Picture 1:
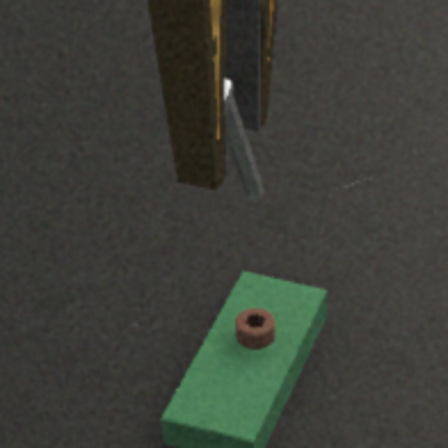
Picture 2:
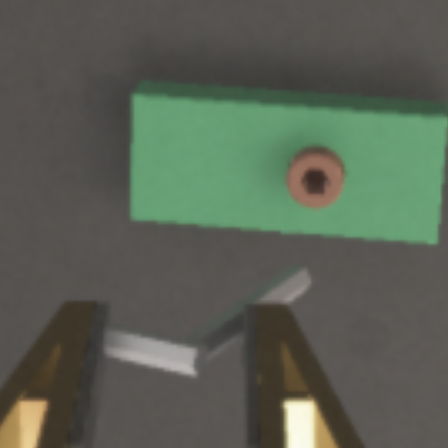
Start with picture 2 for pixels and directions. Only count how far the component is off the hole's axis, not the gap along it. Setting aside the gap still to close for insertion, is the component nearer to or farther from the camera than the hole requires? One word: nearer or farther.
farther
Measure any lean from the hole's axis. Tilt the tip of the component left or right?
Left
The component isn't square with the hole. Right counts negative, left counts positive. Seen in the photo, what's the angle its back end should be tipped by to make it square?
-20.1°
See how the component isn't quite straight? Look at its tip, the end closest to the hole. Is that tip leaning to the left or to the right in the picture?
Right
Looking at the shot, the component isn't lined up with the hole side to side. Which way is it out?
Right
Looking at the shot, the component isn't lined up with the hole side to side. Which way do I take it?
Left
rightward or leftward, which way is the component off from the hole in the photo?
rightward
